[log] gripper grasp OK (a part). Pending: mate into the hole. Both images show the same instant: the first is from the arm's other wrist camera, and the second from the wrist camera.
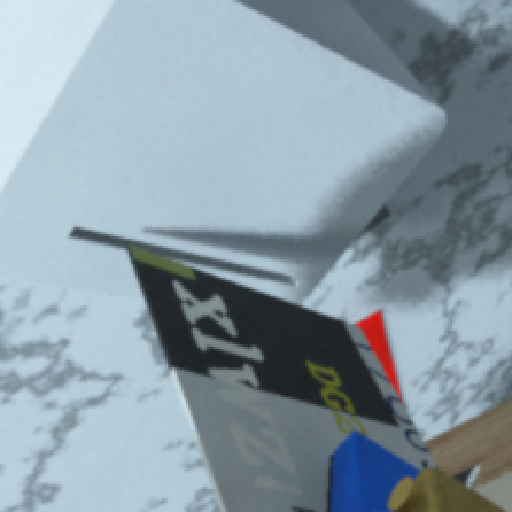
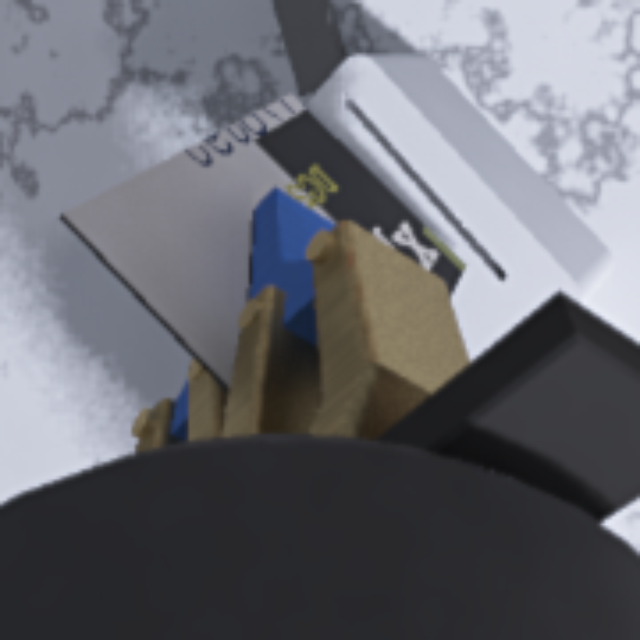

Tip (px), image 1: (254, 290)
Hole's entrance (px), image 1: (199, 260)
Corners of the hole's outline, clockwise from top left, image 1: (77, 228), (300, 278), (294, 286), (70, 237)
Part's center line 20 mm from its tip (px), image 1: (289, 365)
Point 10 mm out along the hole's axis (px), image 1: (222, 298)
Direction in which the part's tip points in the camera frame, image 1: [-0.37, -0.70, 0.61]
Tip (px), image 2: (377, 179)
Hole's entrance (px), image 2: (420, 184)
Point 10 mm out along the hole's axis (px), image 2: (403, 190)
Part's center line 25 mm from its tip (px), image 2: (341, 215)
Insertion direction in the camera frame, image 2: [0.50, -0.09, 0.86]
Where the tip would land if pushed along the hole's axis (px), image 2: (394, 174)
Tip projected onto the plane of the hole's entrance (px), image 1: (230, 254)
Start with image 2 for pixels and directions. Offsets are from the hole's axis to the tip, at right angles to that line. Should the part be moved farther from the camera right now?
No
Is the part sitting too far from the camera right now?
Yes
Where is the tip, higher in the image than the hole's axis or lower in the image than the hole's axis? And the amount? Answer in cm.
0.40 cm higher
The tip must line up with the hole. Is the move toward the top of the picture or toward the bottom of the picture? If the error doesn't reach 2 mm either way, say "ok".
Down
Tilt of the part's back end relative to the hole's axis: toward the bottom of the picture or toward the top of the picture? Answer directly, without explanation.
Down
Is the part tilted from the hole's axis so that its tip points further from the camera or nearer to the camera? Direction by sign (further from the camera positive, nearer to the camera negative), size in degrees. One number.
4
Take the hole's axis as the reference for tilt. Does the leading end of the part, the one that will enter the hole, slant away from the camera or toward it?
away
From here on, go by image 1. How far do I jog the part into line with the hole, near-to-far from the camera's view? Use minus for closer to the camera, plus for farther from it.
-3.3 mm
